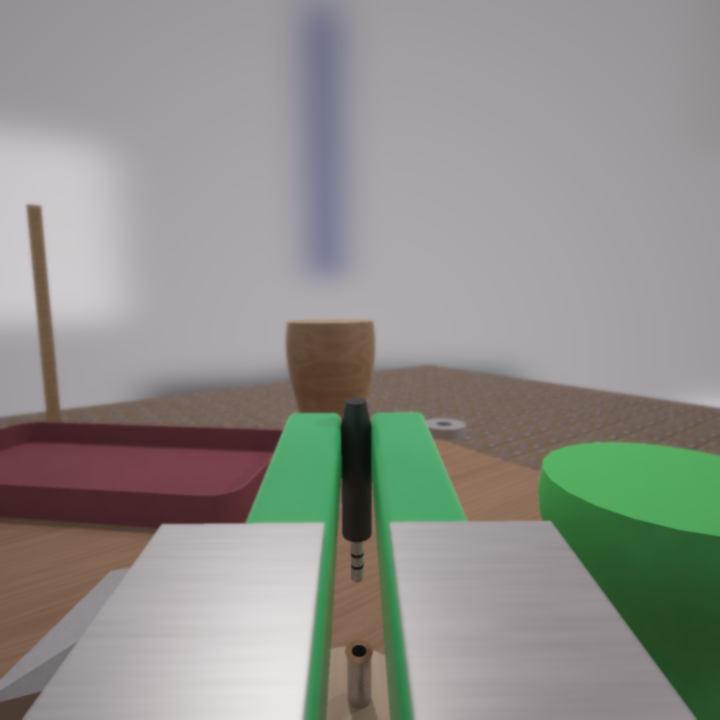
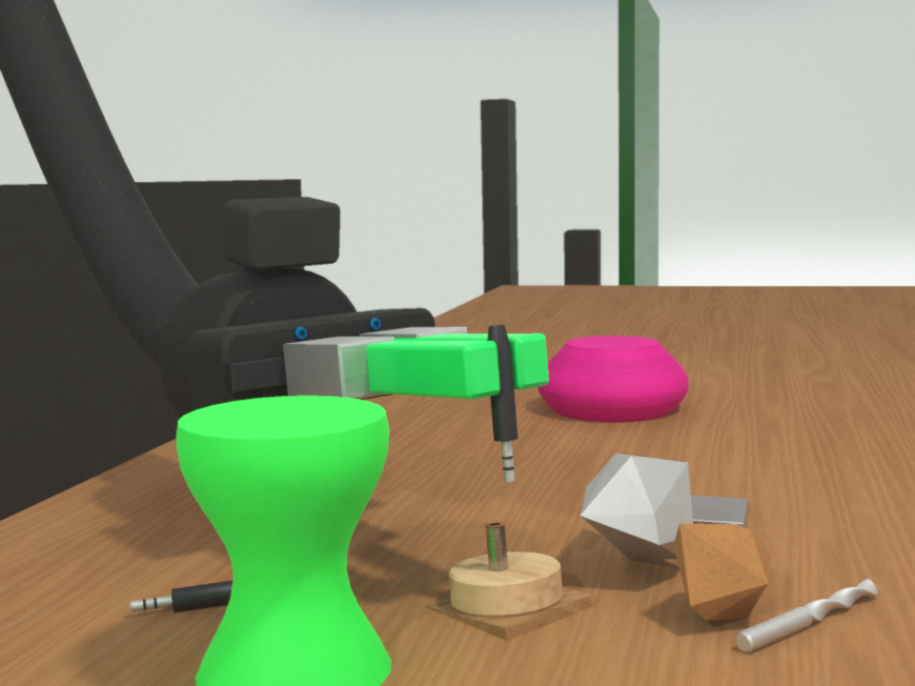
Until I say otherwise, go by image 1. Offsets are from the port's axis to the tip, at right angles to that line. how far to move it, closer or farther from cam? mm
closer, 8.5 mm
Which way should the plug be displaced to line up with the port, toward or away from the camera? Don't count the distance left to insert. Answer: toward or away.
toward
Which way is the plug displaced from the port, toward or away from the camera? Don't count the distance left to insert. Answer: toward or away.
away
